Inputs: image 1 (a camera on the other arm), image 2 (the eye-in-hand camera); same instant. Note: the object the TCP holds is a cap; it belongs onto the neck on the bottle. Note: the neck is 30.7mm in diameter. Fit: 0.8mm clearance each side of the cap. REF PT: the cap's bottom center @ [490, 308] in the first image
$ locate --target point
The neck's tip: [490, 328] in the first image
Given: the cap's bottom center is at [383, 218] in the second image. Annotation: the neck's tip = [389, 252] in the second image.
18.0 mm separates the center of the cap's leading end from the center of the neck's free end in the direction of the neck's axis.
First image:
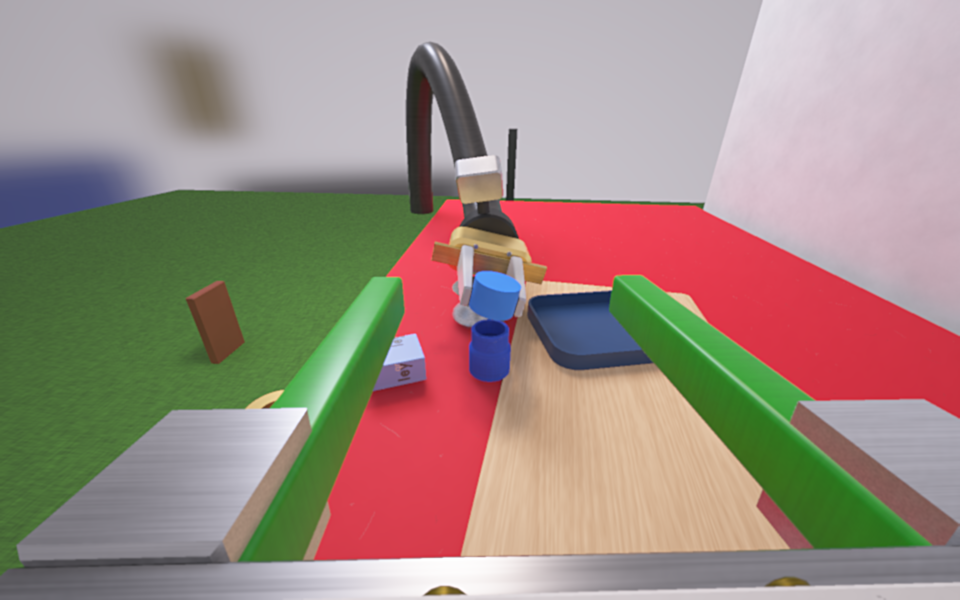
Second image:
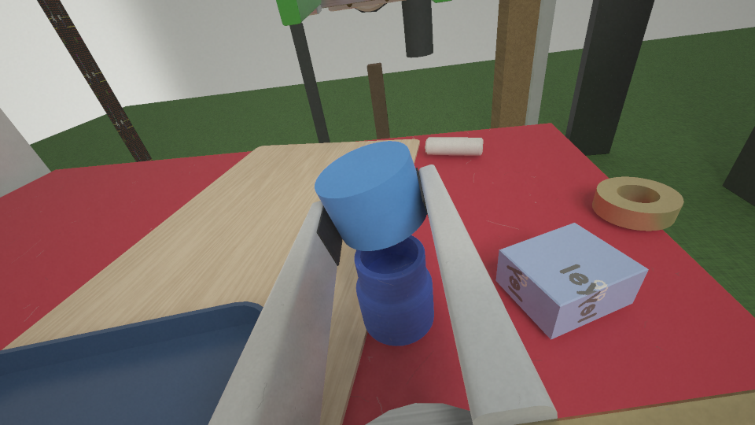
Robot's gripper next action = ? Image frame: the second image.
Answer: Tilt the cap's top 13 deg right, pivoting on its bottom. Then slide it straight on.
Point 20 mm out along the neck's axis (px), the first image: [490, 306]
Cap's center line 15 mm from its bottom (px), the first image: [495, 292]
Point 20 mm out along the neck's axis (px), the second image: [383, 214]
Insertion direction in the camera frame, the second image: [0.13, 0.82, 0.56]
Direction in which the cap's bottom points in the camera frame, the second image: [0.35, 0.76, 0.54]
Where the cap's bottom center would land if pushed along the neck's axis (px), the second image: [388, 252]
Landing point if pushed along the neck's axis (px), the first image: [490, 328]
